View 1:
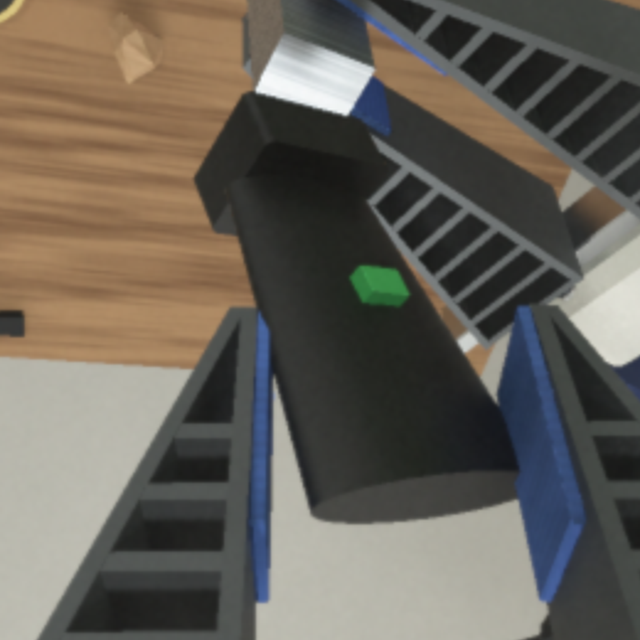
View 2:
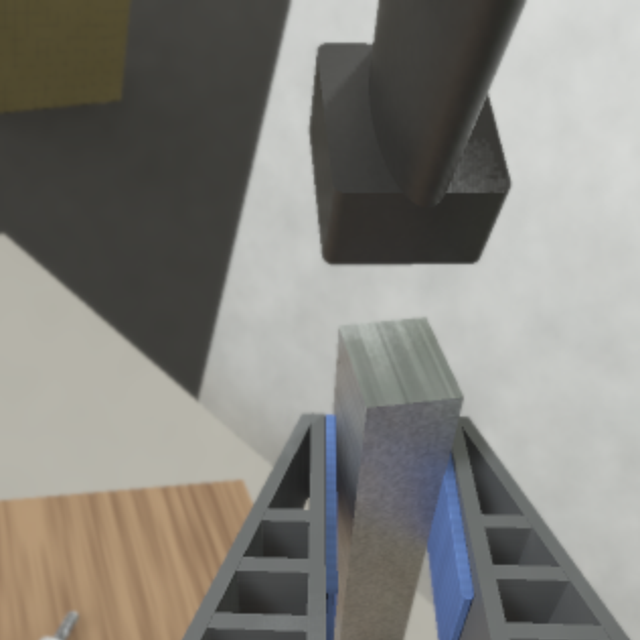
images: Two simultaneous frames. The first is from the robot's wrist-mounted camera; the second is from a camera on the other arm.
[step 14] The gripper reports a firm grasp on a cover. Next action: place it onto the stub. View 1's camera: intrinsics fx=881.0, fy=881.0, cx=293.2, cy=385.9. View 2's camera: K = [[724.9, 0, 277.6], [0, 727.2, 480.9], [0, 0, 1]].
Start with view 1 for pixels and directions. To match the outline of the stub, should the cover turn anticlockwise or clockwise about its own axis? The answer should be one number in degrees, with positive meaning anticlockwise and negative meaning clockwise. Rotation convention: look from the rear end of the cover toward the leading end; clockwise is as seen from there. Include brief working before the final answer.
Across its leading end, its midline runs from (251, 192) to (308, 104)
Matched to the stub, that would run from (255, 192) to (304, 103)
So it's rolled about 5° clockwise
Answer: 5
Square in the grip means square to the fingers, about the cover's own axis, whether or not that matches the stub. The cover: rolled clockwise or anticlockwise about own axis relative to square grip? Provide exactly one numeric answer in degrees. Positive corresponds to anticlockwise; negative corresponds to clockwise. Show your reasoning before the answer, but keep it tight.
Across its leading end, its midline runs from (251, 192) to (308, 104)
Square in the fingers, that would run from (279, 190) to (277, 104)
So it's rolled about 32° clockwise
Answer: -32
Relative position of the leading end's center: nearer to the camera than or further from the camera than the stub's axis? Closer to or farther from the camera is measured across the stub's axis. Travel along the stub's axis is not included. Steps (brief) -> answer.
View 1: leading end at (278, 150), stub at (313, 81)
View 2: leading end at (390, 192), stub at (398, 359)
Let g be the gap along the axis, d the offset away from view 1's camera, and s the offset to the right in view 1
s ≈ -6.6 mm
In view 1 it looks 8.7 mm out along the axis: 0.57 g + 0.82 d + 0.03 s = 8.7
In view 2 it looks 18.5 mm out along the axis: 0.78 g - 0.49 d - 0.39 s = 18.5
Solving: g = 19.0 mm, d = -2.3 mm
Answer: Nearer
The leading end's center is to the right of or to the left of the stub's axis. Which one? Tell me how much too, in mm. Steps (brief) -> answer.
Leading end at (278, 150), stub at (313, 81)
Gap along the axis ≈ 18.9 mm
Pushed straight on, it lands at (271, 74)
Its miss has a component of 41.1 px to the left
Scale that way ≈ 6.18 px/mm
Offset = 41.1 / 6.18 = 6.7 mm
Answer: 6.7 mm left
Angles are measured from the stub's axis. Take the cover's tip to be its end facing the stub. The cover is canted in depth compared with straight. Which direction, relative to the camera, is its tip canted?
Toward the camera
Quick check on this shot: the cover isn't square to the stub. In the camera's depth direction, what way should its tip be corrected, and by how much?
Away from the camera, 8°
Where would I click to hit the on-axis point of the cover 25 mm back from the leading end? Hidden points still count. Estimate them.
(338, 279)
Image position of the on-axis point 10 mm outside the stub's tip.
(319, 120)
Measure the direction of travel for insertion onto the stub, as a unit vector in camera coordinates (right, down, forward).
[-0.07, -0.80, 0.59]
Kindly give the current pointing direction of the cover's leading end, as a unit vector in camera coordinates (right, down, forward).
[-0.33, -0.82, 0.46]
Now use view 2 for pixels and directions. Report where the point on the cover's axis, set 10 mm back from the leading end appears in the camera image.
(409, 115)
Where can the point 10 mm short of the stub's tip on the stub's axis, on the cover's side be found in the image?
(408, 292)
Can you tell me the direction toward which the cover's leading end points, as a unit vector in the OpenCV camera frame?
[-0.05, 0.42, 0.91]
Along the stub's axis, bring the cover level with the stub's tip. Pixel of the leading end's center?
(375, 327)
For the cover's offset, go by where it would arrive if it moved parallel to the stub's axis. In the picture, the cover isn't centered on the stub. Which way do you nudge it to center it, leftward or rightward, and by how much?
Rightward, 3.5 mm
